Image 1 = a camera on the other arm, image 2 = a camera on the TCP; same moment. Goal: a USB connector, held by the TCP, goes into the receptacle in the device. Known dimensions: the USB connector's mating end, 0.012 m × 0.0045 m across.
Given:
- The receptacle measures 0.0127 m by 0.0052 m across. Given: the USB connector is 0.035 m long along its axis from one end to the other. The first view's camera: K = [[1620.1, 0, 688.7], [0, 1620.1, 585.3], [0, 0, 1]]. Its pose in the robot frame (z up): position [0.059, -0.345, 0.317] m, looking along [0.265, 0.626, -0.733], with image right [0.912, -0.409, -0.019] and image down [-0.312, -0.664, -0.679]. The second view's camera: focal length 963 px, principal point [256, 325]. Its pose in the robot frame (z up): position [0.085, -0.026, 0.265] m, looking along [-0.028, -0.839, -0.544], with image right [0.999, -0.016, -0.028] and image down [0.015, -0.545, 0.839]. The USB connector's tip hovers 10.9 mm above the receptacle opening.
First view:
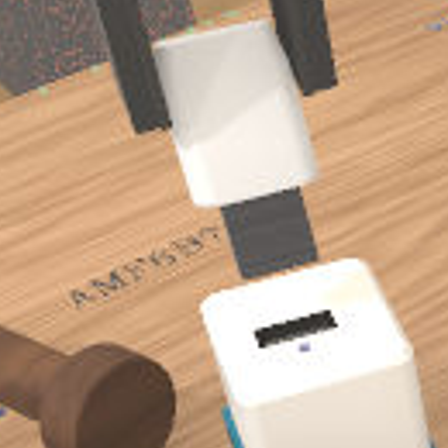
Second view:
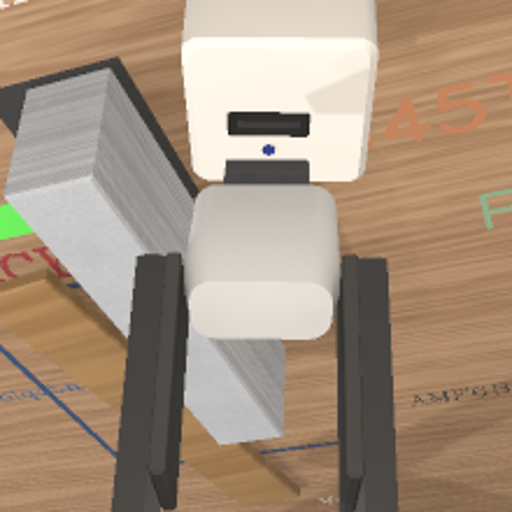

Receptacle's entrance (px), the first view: [295, 328]
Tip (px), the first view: [279, 267]
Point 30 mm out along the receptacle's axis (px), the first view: [254, 163]
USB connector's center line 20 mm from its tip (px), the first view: [241, 137]
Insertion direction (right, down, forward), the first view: [0.02, 0.68, 0.73]
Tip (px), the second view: [267, 172]
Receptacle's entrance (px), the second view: [268, 124]
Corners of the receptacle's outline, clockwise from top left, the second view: [226, 111], [310, 112], [309, 136], [227, 136]
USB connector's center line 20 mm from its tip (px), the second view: [263, 244]
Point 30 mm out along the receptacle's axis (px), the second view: [263, 284]
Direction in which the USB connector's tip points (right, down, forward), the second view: [0.03, -0.59, 0.81]
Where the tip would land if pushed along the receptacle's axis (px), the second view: [269, 118]
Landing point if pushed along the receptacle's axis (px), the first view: [293, 324]

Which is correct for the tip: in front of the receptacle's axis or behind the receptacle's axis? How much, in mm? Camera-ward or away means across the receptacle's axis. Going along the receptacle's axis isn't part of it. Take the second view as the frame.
1.2 mm in front

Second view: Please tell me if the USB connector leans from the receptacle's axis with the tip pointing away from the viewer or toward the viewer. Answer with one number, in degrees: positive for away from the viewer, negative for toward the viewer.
21
